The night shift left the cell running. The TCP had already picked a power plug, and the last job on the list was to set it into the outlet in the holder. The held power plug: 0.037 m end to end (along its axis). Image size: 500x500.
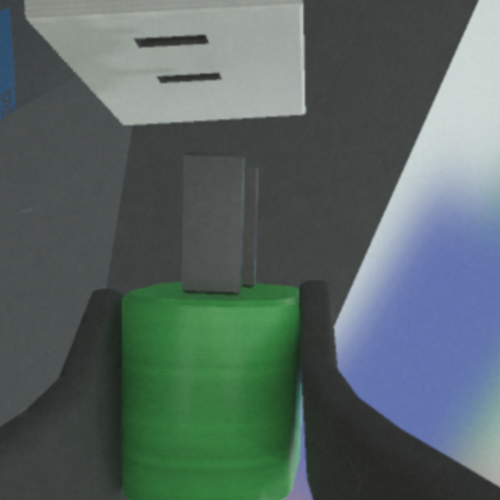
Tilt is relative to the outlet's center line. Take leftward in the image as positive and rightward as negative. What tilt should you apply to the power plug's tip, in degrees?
5°
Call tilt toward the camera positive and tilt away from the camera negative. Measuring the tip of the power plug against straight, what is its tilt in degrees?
+7°
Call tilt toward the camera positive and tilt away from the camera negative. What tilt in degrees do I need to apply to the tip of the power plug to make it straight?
-7°
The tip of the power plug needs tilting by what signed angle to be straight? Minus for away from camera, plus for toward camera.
-7°
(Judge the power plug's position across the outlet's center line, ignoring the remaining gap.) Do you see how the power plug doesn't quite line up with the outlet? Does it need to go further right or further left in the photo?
It needs to go further left.
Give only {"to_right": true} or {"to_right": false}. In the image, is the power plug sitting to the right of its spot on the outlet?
{"to_right": true}
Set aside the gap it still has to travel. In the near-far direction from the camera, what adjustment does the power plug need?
Move it farther from the camera.
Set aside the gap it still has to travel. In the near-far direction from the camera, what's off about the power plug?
It's too near the camera.
